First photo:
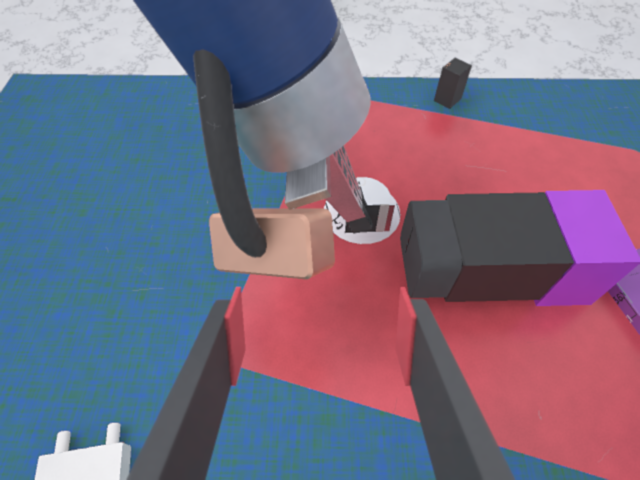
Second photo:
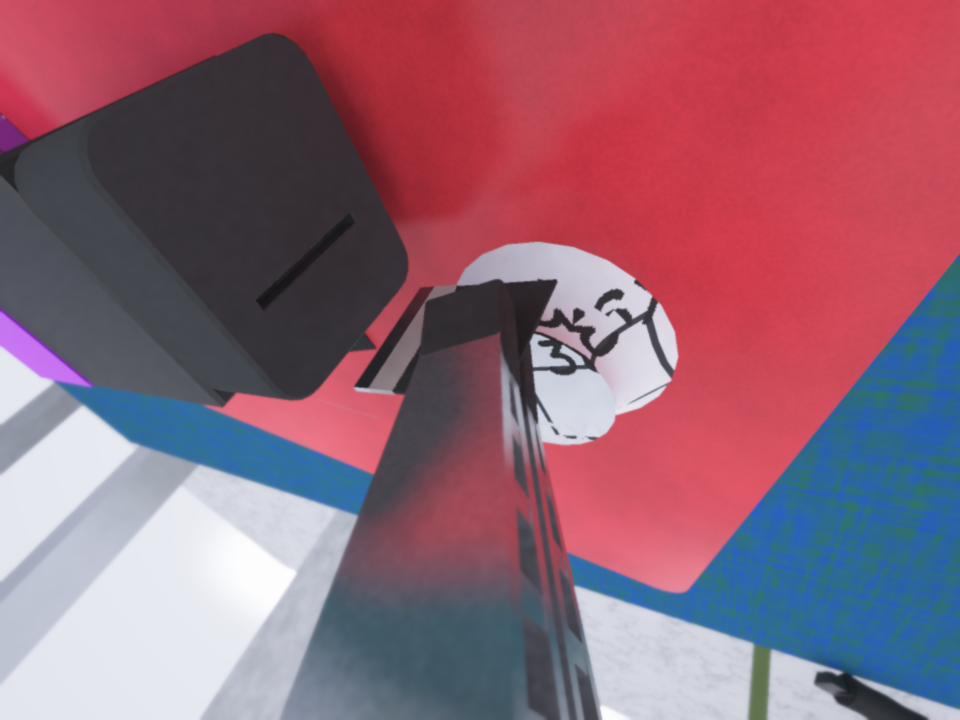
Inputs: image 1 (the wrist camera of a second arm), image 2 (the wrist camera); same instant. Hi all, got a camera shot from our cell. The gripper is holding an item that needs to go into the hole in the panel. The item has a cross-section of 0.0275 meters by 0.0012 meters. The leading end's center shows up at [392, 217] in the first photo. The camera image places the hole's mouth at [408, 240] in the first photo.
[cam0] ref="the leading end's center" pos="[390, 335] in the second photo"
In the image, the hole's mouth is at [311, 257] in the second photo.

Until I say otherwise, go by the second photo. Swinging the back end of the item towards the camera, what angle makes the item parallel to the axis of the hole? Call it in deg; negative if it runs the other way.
-3

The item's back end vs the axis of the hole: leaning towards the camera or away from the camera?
Towards

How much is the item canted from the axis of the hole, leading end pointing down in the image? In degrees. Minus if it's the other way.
1

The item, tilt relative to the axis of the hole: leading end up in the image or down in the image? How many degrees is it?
Down, 1 deg

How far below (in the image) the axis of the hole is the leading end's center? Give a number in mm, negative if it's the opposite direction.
15.5

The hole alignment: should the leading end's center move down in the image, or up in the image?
Up

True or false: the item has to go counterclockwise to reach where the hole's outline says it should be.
False.

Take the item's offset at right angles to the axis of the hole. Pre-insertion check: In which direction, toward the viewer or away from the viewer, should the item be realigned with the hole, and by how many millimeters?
Toward the viewer, 11.1 mm

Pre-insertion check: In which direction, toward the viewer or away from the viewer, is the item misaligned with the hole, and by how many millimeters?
Away from the viewer, 11.1 mm

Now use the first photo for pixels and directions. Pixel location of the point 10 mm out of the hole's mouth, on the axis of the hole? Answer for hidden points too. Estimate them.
[393, 241]

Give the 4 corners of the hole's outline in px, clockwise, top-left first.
[412, 227], [412, 229], [405, 253], [404, 251]

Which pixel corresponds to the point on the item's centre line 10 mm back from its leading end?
[377, 218]

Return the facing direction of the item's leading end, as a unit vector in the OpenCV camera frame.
[1.00, -0.05, 0.06]

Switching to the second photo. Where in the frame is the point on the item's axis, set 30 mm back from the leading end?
[519, 336]

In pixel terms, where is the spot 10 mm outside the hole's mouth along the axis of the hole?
[348, 253]

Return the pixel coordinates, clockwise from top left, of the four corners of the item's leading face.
[420, 287], [422, 291], [356, 390], [353, 387]

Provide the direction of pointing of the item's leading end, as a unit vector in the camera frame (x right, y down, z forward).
[-0.82, -0.03, 0.57]

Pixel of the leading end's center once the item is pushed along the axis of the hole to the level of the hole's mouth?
[359, 334]

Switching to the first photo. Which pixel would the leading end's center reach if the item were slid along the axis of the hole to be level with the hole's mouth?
[404, 217]

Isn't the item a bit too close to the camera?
No

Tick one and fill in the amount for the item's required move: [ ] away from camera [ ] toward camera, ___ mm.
Toward camera, 10.6 mm
